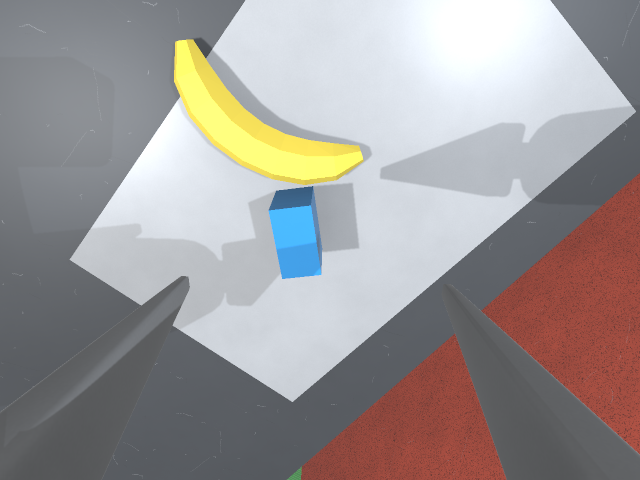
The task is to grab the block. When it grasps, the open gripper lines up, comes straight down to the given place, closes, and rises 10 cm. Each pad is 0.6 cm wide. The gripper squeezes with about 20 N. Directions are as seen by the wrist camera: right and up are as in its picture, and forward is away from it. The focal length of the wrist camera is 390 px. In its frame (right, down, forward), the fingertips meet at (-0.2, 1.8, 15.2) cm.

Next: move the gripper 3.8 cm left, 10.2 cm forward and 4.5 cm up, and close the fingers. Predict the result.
It slips out as the fingers close.
